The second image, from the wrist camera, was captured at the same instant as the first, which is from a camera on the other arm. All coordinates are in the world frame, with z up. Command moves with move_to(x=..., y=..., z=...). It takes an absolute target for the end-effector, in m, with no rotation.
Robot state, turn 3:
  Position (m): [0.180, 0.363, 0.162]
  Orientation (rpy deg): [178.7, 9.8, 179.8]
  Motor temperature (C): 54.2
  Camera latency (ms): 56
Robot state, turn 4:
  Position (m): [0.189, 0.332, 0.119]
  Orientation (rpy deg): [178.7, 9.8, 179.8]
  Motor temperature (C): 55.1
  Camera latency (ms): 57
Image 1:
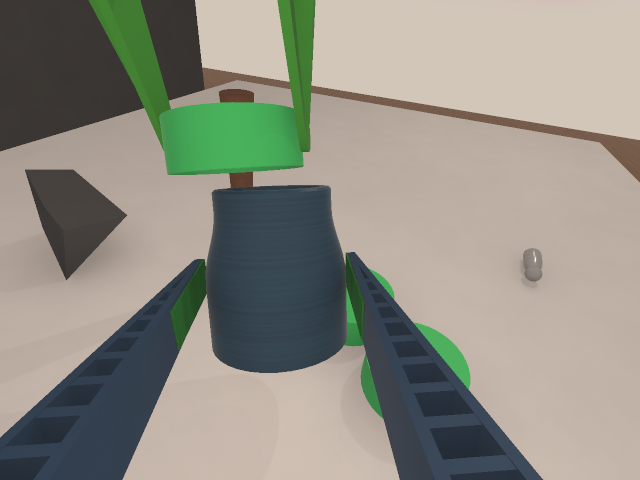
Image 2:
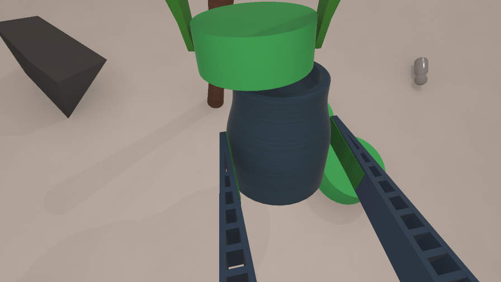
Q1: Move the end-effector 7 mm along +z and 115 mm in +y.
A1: move_to(x=0.189, y=0.447, z=0.126)
